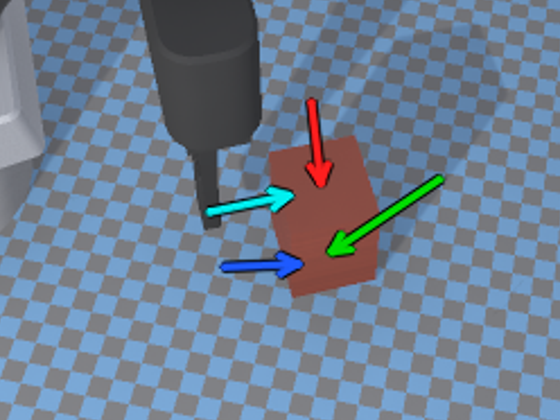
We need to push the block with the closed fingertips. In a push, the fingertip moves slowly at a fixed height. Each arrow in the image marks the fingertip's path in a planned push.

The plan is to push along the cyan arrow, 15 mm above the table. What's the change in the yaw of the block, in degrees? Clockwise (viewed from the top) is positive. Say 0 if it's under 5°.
15
